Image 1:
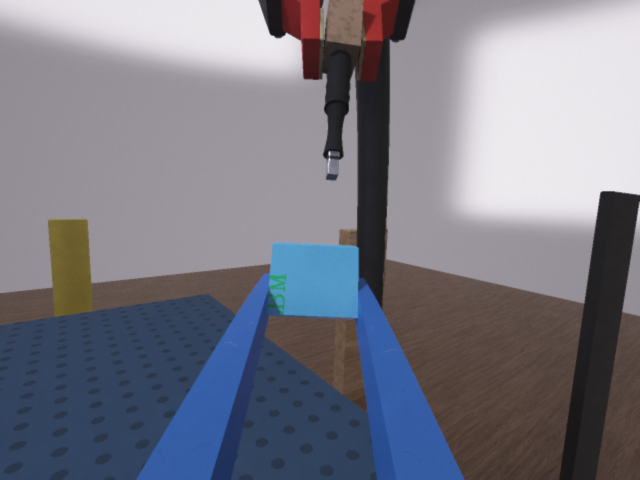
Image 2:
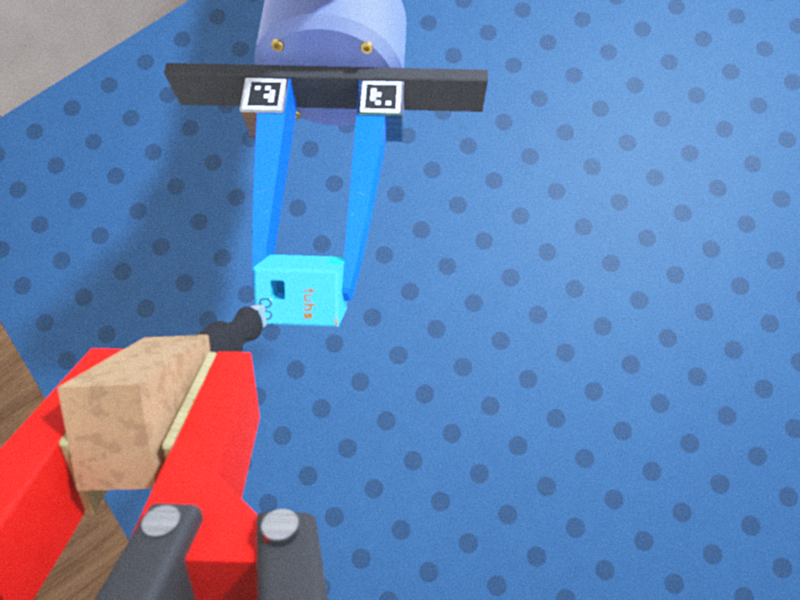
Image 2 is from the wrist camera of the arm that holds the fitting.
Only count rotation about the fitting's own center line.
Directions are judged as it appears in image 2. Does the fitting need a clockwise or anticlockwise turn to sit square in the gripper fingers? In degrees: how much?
Clockwise, 5 degrees
